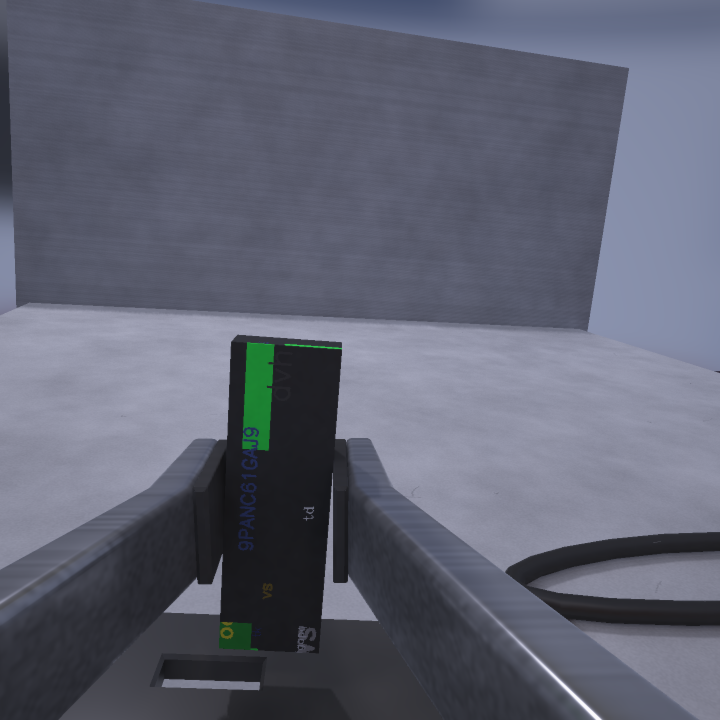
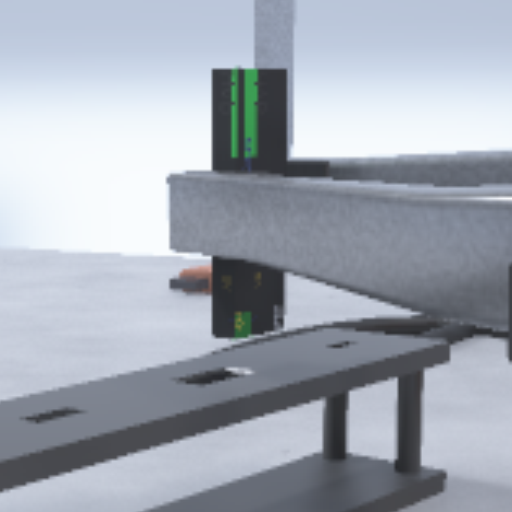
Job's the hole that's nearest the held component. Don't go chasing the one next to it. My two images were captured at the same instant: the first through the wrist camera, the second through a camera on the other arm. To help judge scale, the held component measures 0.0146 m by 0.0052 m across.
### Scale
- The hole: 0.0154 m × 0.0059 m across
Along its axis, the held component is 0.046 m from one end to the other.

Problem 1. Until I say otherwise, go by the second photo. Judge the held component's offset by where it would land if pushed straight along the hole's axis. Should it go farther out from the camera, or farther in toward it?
Farther in toward the camera, 7 mm.
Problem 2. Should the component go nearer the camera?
Yes
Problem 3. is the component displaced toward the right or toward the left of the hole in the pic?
toward the right
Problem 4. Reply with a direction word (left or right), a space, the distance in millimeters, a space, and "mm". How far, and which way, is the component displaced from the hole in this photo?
right 6 mm
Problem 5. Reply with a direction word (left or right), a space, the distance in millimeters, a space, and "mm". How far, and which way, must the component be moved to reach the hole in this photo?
left 6 mm
